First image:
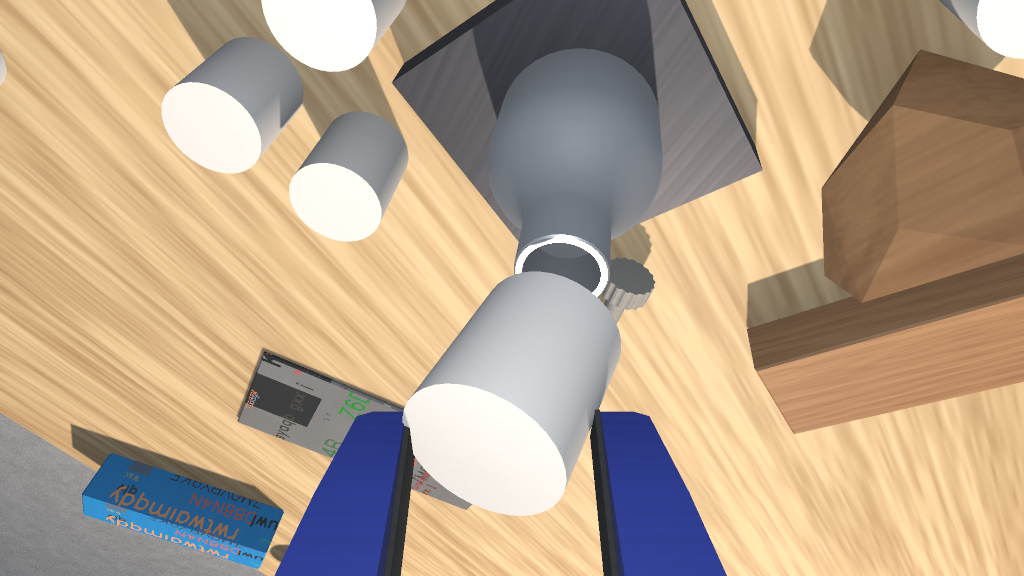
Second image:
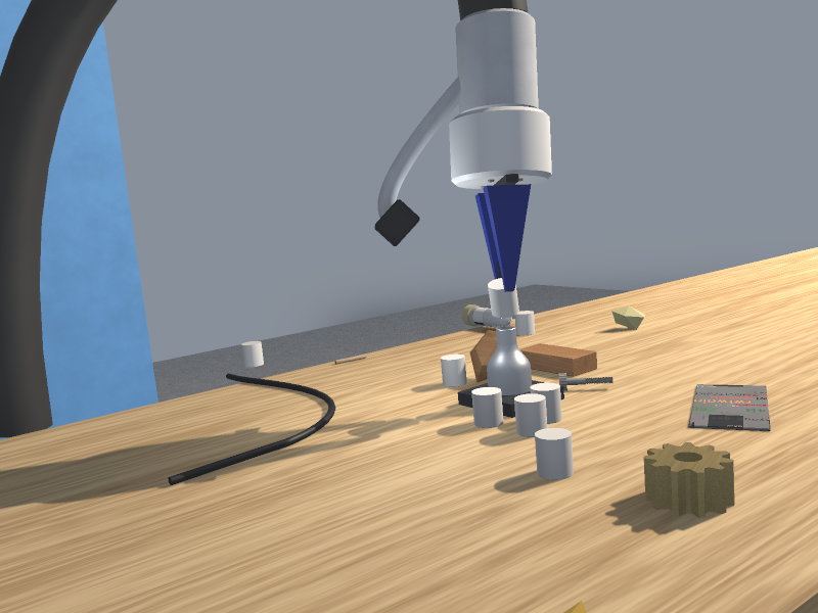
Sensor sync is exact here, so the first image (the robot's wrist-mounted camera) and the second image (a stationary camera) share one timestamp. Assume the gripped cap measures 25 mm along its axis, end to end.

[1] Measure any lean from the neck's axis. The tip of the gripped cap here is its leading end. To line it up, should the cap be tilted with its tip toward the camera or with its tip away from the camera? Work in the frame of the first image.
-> Tilt it 6° with its tip toward the camera.

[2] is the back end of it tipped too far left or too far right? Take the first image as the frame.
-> left
